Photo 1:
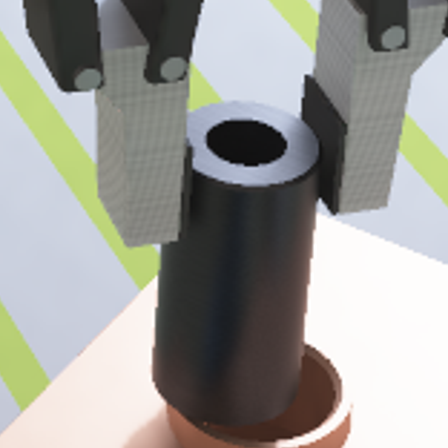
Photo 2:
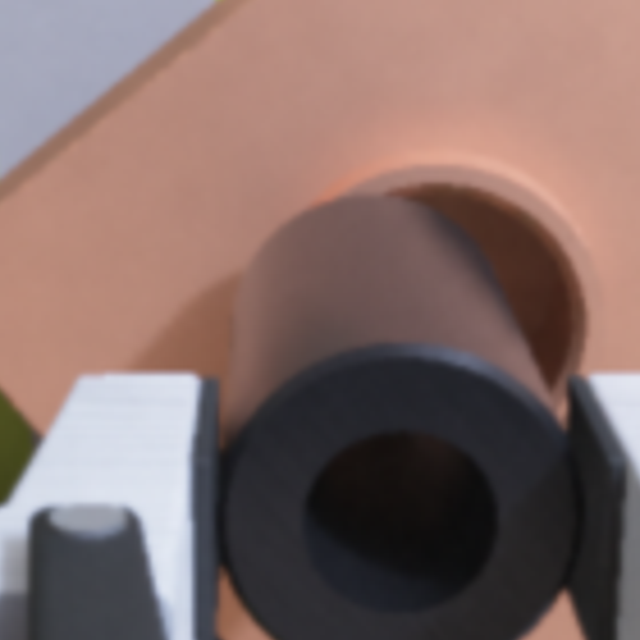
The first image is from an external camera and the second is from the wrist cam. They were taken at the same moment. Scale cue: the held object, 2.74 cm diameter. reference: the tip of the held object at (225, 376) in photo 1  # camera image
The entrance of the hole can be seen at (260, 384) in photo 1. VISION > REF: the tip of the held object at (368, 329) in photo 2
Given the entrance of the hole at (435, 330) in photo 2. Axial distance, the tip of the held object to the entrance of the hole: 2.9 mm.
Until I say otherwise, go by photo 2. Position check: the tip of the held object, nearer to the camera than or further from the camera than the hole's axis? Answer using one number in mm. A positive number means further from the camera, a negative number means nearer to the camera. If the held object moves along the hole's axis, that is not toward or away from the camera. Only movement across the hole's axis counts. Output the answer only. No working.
-1
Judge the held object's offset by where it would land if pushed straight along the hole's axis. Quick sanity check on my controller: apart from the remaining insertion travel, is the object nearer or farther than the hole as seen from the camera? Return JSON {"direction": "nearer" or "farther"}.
{"direction": "nearer"}
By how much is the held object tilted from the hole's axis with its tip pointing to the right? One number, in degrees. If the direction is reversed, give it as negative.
-3
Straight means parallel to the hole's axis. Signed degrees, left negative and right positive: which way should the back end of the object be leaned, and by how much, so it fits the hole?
-3°
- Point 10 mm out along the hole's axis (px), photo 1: (262, 342)
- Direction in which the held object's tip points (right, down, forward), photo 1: [-0.03, 0.90, 0.43]
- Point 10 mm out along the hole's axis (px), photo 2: (438, 361)
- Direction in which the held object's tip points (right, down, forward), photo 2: [0.00, -0.32, 0.95]
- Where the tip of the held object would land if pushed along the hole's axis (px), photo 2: (368, 321)
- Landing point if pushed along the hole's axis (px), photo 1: (224, 388)
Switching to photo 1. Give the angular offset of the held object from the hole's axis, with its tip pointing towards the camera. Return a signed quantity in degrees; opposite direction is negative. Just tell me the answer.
2
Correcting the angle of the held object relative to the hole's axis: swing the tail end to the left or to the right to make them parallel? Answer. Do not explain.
Left
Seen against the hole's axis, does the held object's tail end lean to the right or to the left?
Right
